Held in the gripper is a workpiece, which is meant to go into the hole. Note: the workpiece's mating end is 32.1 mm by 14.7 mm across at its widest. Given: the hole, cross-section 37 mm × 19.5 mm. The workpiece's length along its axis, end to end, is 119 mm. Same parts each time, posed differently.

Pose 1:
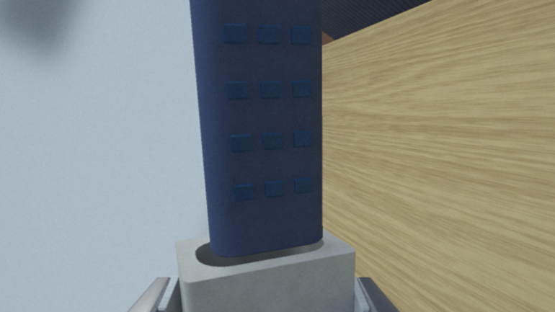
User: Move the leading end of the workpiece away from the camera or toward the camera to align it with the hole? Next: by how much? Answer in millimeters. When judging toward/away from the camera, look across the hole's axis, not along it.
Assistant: 0.8 mm away
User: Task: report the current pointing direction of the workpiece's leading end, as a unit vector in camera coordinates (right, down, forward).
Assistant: [0.04, 0.97, 0.23]

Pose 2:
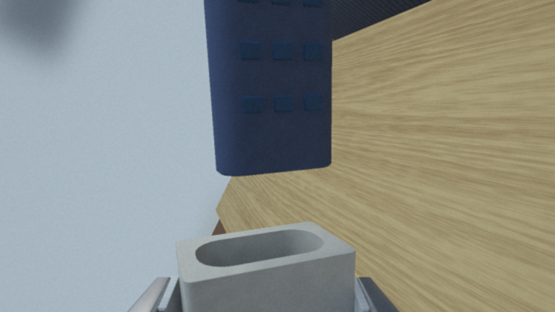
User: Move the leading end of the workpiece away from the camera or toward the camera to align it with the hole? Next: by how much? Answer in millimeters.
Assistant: 1.4 mm toward
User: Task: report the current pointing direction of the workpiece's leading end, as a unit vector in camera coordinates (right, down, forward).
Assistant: [0.04, 0.97, 0.23]

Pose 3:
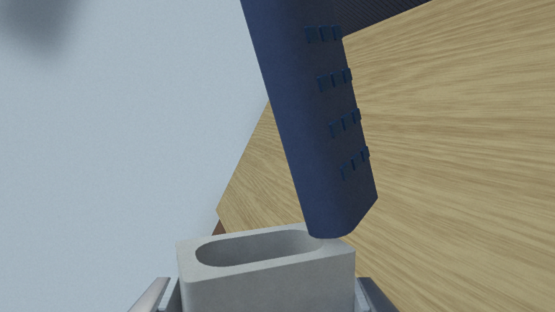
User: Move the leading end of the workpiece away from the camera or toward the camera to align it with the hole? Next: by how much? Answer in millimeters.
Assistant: 15.0 mm toward
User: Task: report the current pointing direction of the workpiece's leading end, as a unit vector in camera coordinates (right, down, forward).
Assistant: [0.30, 0.92, 0.26]

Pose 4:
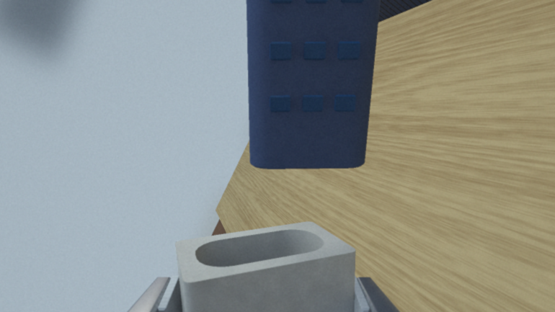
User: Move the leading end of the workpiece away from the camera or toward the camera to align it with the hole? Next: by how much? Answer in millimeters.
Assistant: 5.5 mm toward
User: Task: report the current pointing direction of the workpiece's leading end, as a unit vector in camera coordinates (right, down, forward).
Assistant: [0.01, 0.94, 0.34]

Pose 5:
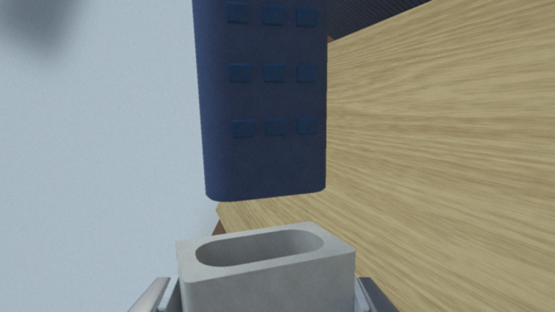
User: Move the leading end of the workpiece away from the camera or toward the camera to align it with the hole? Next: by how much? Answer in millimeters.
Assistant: 3.5 mm away
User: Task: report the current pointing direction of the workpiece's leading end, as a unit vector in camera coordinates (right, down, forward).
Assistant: [0.03, 0.97, 0.23]

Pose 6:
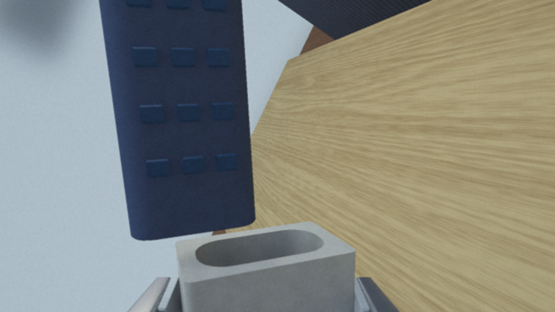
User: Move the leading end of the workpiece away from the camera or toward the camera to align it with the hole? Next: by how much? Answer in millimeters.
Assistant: 3.8 mm away
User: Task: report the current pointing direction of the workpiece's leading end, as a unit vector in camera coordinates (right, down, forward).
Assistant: [0.06, 0.98, 0.19]
